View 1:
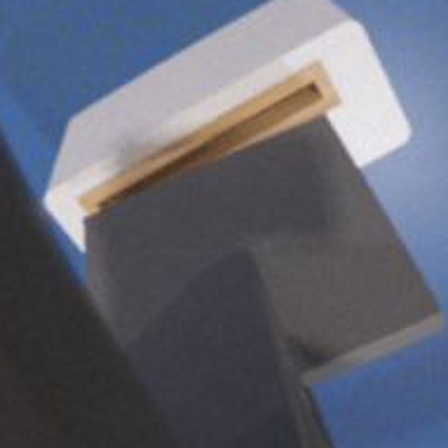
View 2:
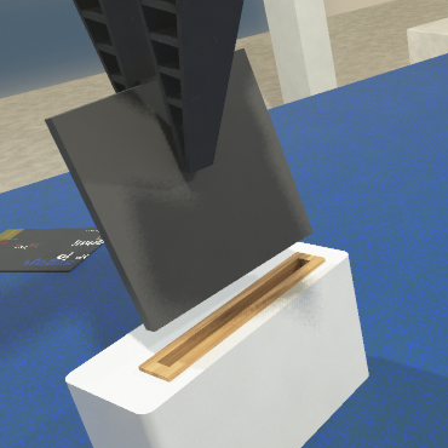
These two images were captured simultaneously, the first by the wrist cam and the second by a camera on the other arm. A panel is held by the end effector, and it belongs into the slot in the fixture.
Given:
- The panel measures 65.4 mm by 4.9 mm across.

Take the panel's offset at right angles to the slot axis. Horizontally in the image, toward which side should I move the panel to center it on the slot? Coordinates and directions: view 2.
The left.
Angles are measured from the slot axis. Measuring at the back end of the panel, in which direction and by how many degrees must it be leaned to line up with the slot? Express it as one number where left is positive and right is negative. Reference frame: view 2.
-7.9°
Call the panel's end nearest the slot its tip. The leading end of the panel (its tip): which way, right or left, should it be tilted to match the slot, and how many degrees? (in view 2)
Left, 7.9°
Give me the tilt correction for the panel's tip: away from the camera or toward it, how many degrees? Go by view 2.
Away from the camera, 9.5°
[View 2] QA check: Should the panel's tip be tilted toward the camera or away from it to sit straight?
The tip should be tilted 9.5° away from the camera.
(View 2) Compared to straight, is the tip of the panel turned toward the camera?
Yes
